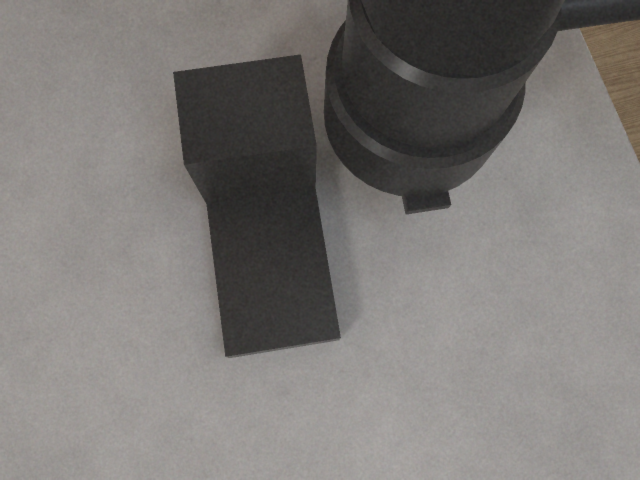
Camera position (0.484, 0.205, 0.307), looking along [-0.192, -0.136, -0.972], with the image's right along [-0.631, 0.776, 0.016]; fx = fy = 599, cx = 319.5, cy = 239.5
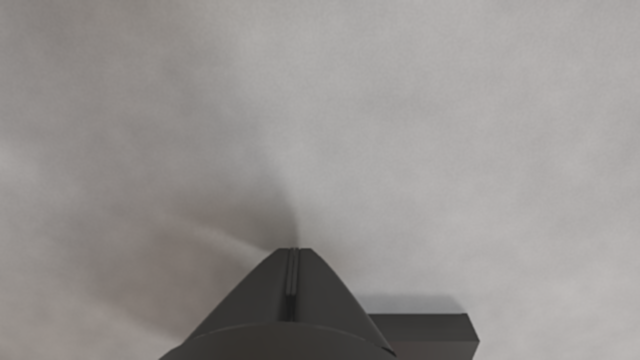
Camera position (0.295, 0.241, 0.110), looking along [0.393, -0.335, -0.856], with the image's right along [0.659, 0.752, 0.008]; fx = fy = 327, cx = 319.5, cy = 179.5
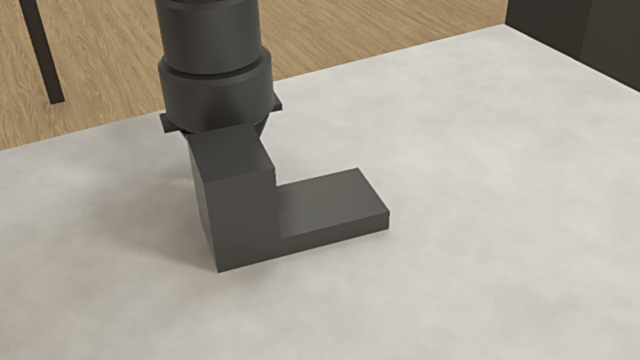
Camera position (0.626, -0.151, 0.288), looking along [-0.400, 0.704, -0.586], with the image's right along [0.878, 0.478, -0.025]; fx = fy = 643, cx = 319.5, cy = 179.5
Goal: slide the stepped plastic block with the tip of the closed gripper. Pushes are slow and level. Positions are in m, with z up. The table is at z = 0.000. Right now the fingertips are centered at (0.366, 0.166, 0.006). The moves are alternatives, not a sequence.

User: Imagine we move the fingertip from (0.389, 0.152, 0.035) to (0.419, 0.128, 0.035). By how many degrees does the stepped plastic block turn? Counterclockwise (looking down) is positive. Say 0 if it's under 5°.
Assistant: 0

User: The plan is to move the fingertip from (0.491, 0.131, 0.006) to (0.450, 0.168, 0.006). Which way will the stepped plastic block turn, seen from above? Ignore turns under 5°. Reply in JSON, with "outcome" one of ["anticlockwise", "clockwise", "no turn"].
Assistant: {"outcome": "anticlockwise"}

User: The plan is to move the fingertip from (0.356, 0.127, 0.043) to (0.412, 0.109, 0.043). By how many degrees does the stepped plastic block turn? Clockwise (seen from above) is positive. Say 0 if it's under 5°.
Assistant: -12

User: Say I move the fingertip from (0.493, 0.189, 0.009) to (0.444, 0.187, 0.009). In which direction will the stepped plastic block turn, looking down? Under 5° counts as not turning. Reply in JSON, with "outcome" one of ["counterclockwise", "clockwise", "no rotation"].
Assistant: {"outcome": "counterclockwise"}
